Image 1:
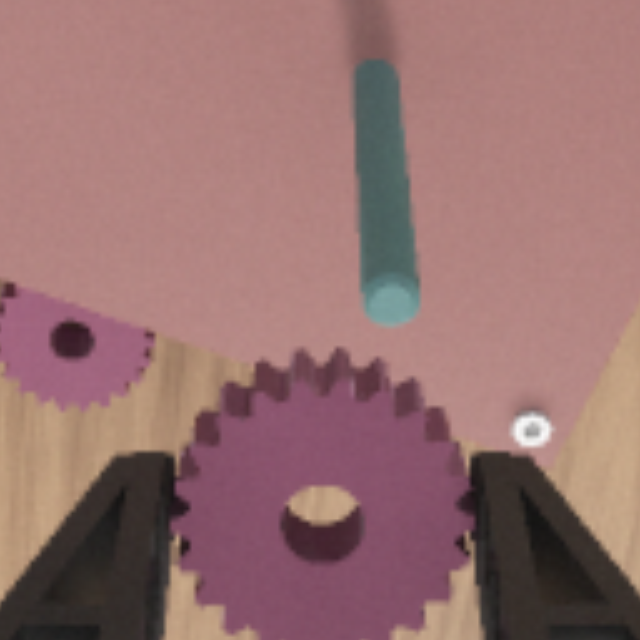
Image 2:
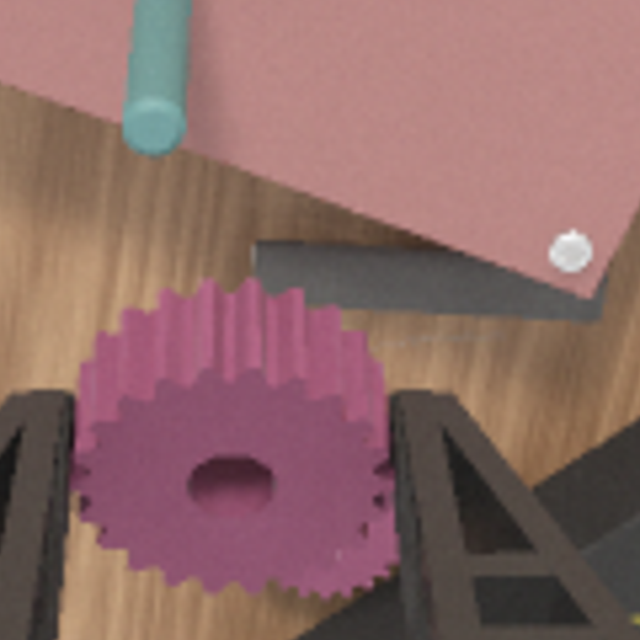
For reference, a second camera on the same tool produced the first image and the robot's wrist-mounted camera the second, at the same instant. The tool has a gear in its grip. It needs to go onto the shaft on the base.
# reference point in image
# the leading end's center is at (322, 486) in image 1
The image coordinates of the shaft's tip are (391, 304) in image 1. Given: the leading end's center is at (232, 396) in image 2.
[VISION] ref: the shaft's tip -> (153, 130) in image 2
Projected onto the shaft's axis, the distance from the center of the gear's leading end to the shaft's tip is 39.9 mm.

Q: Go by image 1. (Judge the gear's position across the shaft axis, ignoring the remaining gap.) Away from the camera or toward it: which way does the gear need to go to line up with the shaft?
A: away
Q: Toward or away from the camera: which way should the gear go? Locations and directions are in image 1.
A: Away from the camera
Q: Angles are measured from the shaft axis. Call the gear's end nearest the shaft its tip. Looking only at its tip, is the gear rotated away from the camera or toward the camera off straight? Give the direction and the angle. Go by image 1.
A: Away from the camera, 14°
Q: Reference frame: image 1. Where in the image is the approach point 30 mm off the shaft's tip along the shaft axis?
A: (402, 466)
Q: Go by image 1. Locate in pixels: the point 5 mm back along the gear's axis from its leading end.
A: (322, 506)
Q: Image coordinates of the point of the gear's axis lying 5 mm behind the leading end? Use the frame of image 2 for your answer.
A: (231, 444)
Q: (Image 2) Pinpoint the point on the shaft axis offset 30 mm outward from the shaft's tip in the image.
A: (142, 284)
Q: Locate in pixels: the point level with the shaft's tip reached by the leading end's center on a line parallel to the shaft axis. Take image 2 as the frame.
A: (230, 174)
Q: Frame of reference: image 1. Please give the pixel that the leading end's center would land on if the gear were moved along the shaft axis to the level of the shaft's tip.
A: (320, 264)
